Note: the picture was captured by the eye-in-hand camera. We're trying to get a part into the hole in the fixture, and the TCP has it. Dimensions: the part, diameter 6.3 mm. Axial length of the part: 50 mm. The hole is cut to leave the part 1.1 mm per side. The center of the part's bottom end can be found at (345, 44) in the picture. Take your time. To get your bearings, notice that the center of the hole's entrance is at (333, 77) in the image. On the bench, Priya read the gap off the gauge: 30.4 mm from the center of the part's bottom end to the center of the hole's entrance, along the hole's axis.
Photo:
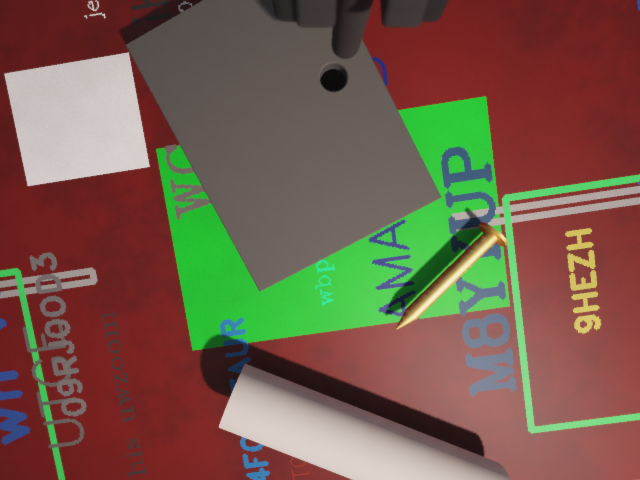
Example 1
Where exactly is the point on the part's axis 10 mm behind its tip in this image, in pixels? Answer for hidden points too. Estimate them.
(348, 26)

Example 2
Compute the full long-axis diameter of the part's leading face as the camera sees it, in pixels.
24

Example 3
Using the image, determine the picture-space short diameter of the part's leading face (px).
22

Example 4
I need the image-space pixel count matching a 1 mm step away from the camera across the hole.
3.3

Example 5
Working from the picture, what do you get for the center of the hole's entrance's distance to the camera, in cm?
11.8 cm

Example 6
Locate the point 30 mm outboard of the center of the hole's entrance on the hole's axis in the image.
(337, 26)

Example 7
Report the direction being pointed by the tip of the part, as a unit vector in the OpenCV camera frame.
[0.02, -0.19, 0.98]

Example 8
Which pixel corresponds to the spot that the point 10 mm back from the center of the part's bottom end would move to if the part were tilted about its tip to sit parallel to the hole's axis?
(348, 20)

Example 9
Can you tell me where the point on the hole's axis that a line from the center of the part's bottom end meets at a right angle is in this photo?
(337, 26)

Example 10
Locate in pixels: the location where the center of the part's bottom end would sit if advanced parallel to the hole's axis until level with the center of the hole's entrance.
(339, 90)

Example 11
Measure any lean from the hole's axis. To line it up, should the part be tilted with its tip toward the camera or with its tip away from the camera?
Tilt it 6° with its tip toward the camera.

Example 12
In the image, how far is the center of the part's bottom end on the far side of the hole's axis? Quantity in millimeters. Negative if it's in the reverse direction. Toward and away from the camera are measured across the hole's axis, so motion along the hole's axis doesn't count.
-3.9

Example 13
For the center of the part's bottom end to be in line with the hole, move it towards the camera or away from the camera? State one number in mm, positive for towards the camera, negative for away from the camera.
-3.9
